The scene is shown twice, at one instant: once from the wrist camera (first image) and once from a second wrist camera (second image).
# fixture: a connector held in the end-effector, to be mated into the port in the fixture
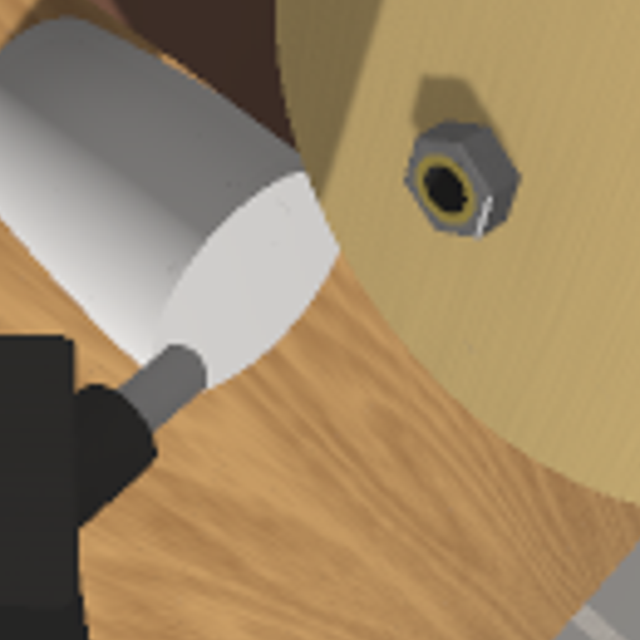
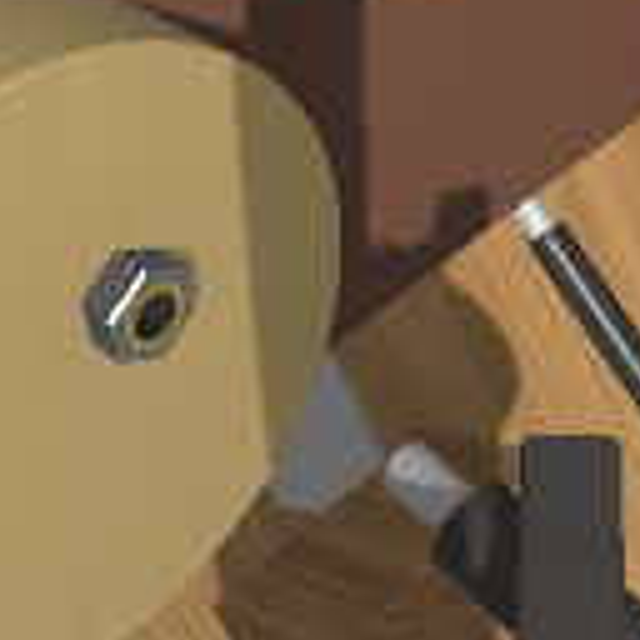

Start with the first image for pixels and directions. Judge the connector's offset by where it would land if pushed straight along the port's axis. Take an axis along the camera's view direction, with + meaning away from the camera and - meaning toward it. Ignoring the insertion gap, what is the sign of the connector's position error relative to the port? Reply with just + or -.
+
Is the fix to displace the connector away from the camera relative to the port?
No
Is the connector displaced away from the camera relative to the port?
Yes
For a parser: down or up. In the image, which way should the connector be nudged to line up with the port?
up
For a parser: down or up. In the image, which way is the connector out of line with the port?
down
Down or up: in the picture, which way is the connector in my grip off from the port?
down
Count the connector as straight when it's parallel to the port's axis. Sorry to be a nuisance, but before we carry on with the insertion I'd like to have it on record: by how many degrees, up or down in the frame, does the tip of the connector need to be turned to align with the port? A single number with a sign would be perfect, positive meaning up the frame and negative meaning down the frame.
-7°
